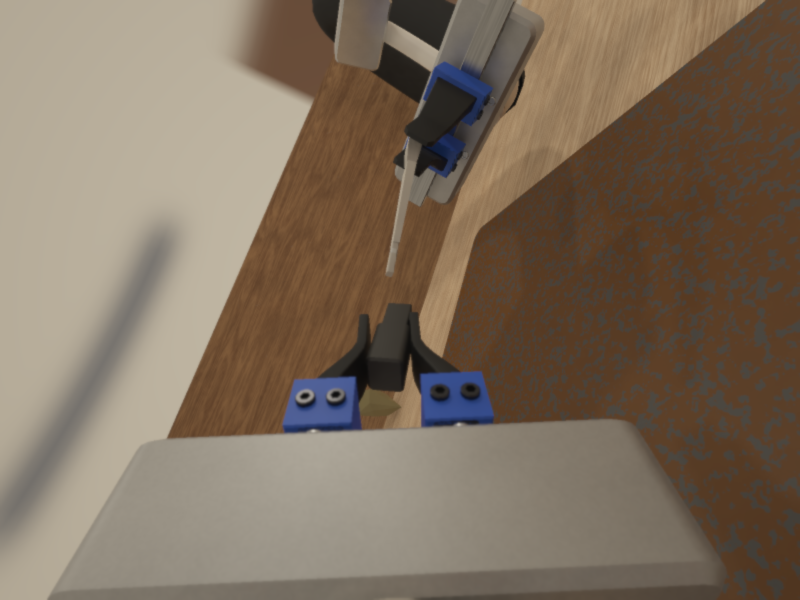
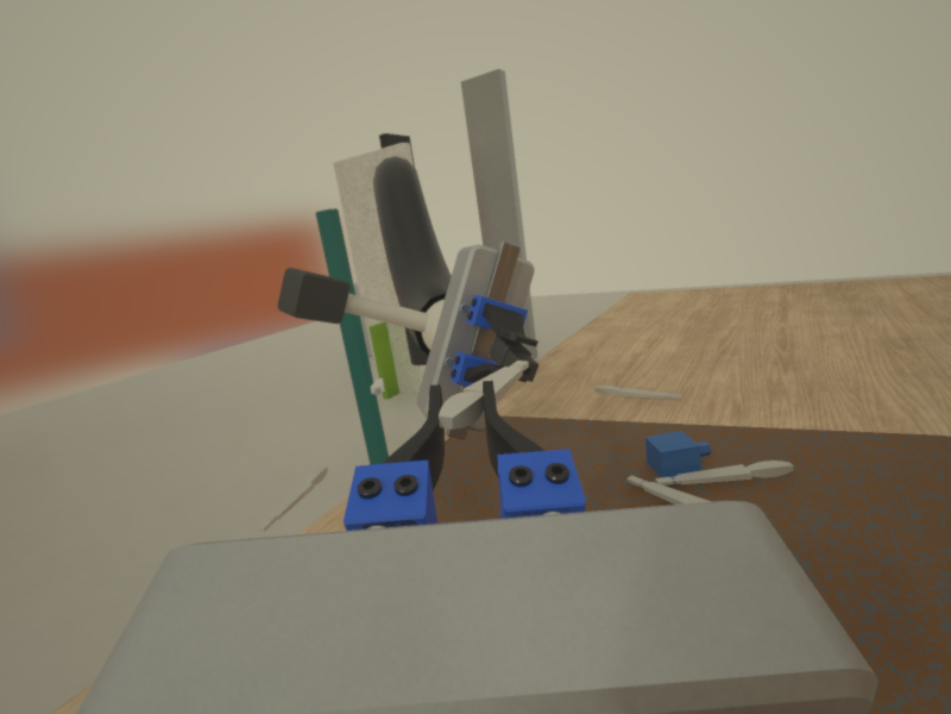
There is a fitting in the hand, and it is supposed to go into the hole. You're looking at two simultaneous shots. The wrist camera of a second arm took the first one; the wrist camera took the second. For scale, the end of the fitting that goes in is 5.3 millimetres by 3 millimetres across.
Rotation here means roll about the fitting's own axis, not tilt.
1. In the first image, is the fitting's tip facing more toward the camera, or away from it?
toward
